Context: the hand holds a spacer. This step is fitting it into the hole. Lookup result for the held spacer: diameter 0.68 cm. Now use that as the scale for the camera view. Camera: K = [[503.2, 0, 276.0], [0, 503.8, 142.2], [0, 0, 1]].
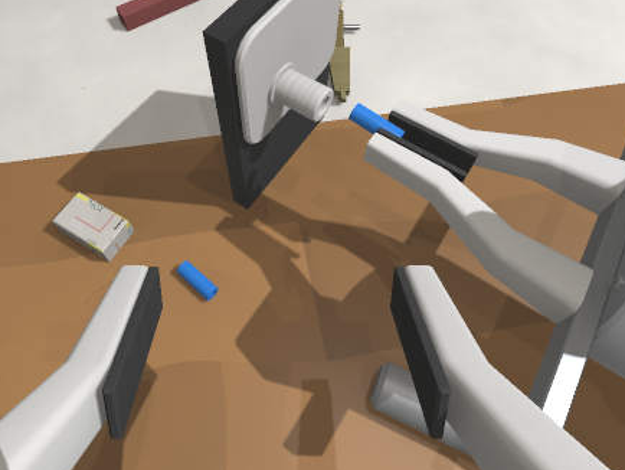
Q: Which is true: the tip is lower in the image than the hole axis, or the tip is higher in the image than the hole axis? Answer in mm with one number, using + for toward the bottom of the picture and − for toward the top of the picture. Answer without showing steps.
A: -3.4
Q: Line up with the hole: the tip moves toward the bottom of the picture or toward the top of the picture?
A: Down
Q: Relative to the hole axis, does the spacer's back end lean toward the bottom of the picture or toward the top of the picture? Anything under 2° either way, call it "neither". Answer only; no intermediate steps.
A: Down
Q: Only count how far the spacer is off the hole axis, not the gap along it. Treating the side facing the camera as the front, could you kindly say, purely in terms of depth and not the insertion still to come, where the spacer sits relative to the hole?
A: In front of it
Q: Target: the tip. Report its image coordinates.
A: (353, 110)
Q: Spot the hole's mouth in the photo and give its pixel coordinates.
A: (324, 106)
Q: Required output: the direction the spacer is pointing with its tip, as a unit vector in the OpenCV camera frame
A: [-0.80, -0.55, 0.26]
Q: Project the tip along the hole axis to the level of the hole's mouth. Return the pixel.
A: (325, 96)
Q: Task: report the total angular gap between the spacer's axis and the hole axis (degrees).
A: 7°
